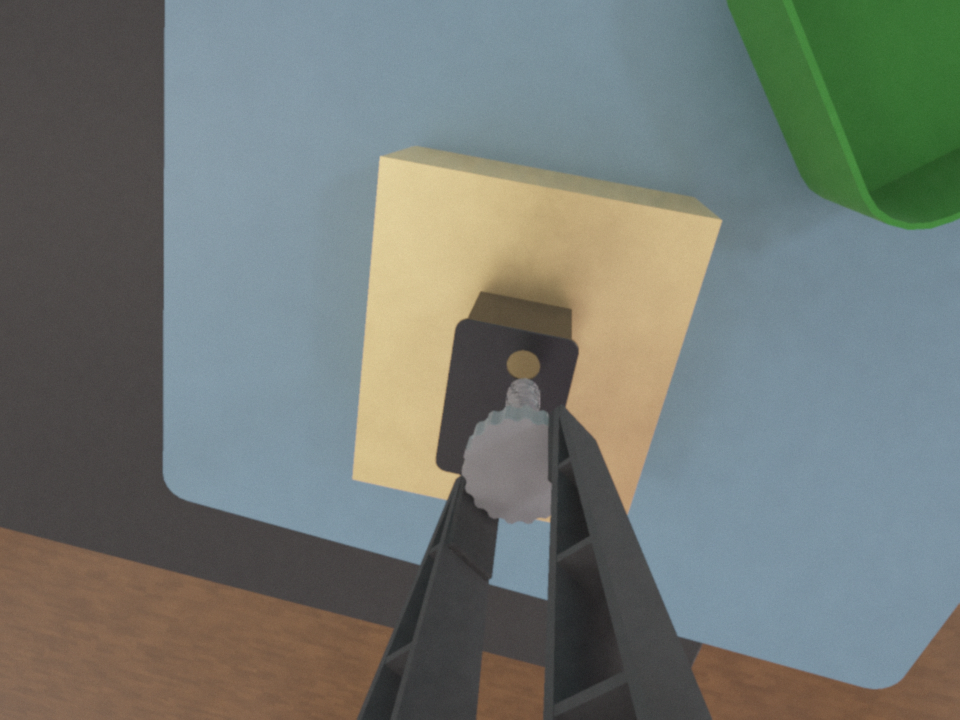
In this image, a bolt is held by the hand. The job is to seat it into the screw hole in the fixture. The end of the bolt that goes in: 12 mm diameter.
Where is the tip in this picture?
[523, 393]
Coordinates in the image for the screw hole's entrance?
[523, 365]
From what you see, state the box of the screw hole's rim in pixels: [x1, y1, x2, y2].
[506, 350, 539, 380]
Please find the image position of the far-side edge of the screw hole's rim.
[520, 380]
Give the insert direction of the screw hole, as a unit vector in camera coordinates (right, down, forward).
[0.13, -0.39, 0.91]
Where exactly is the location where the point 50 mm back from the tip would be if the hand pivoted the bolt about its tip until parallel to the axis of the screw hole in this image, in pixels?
[510, 469]
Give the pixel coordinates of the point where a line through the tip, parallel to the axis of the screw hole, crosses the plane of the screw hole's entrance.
[526, 375]
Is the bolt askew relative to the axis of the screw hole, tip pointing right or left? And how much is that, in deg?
left, 1.5 degrees
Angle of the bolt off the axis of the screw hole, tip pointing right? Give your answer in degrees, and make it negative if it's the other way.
-1.5
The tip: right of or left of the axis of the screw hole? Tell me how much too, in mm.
right, 2 mm
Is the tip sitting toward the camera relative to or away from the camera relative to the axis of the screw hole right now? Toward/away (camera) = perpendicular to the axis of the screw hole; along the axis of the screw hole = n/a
away
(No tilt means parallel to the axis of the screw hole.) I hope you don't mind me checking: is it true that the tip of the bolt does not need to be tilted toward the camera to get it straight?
No
